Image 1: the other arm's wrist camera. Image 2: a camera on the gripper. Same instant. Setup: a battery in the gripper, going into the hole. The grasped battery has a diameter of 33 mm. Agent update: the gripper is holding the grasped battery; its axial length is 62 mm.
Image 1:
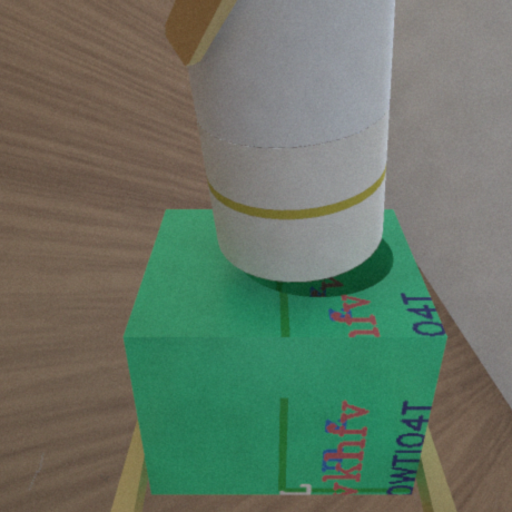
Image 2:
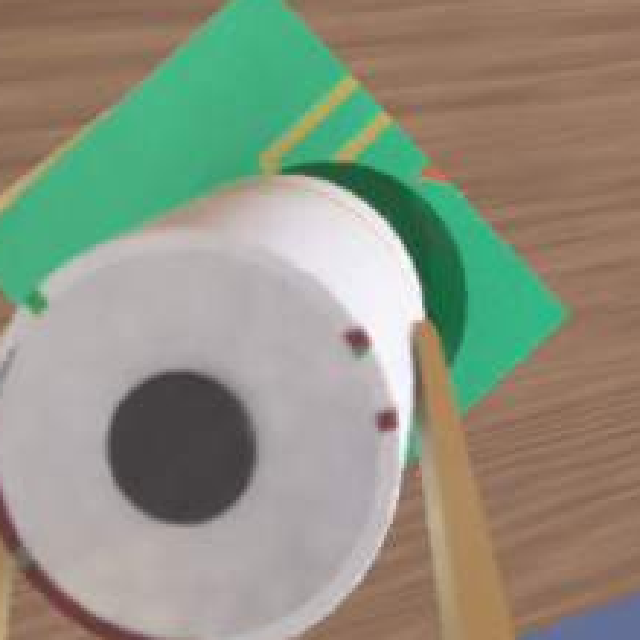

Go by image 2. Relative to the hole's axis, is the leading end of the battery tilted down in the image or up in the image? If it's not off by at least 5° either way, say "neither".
neither
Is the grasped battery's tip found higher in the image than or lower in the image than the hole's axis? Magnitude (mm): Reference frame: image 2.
Lower, 0.6 mm
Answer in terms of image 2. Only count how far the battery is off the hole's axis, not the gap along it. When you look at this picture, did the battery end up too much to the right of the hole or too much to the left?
left
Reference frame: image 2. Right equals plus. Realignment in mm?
6.1 mm
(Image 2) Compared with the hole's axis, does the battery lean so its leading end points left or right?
Right
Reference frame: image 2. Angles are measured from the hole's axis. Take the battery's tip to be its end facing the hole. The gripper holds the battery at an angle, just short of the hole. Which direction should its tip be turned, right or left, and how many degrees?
Left, 8 degrees
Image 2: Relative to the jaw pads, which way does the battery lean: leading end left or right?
Right
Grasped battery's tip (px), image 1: [299, 230]
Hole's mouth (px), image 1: [313, 251]
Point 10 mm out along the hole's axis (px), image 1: [316, 210]
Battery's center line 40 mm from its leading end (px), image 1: [286, 21]
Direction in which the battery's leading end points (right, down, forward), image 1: [0.09, 0.77, 0.63]
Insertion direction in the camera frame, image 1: [0.00, 0.84, 0.54]
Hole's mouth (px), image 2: [329, 299]
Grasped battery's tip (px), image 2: [281, 314]
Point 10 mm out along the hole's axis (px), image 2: [333, 311]
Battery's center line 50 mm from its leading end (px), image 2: [208, 412]
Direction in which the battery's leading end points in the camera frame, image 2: [0.15, 0.00, 0.99]
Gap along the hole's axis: 8.0 mm
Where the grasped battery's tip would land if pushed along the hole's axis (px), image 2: [279, 304]
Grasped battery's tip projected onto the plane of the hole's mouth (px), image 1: [298, 263]
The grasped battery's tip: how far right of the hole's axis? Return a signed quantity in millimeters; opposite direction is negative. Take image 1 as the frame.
-3.3
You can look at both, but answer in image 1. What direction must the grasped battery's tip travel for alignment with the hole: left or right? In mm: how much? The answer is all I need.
Right, 3.3 mm
